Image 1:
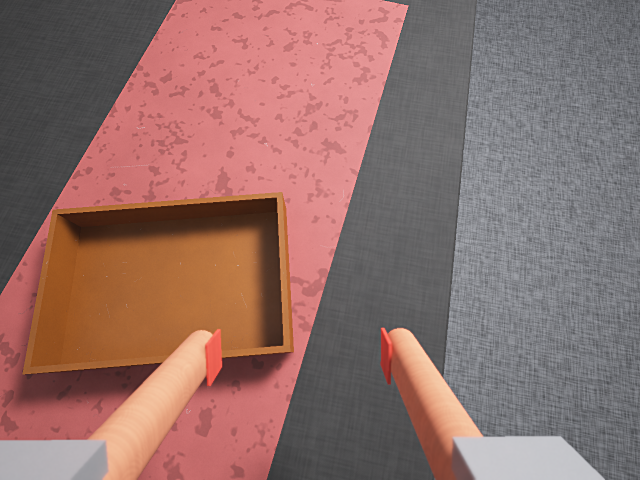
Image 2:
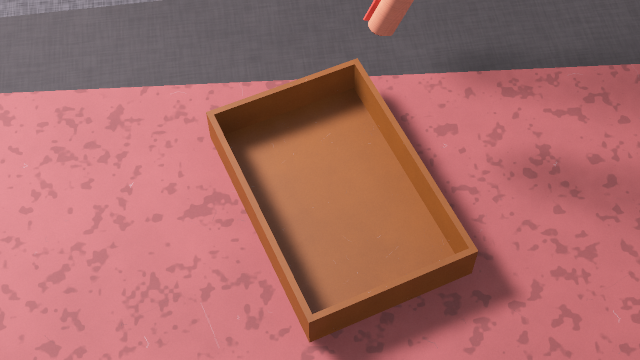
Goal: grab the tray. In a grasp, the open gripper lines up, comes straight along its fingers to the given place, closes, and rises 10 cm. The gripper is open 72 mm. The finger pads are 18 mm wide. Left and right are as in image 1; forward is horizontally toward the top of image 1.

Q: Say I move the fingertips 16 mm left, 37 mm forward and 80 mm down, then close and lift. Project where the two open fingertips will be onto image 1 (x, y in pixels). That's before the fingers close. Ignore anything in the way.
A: (234, 295) and (337, 294)

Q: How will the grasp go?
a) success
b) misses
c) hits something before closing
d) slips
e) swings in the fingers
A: a

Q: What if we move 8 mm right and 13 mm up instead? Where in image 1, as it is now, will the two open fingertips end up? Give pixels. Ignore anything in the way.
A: (232, 347) and (405, 345)

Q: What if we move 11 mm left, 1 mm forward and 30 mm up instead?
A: (169, 342) and (362, 340)
